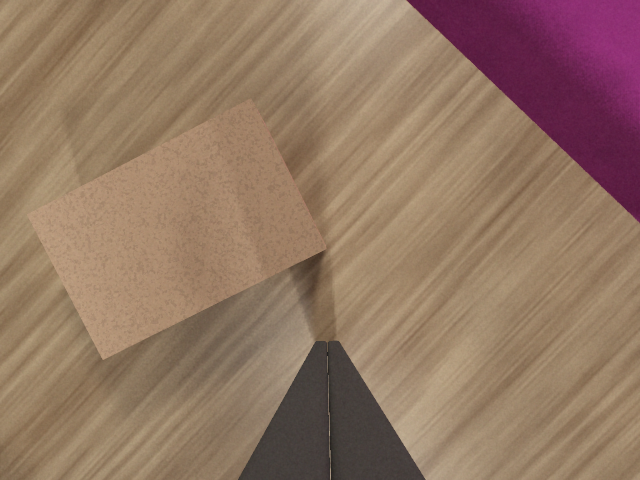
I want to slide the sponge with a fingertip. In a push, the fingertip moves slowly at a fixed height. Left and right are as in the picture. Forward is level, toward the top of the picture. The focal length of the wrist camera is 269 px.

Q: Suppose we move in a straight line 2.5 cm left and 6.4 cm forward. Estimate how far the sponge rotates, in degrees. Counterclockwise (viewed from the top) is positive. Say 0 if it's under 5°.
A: 22

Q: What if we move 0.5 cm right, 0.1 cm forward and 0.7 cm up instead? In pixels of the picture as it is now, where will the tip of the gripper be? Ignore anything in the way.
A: [338, 354]

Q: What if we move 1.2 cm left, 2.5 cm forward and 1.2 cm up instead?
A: [301, 308]

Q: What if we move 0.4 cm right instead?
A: [335, 352]
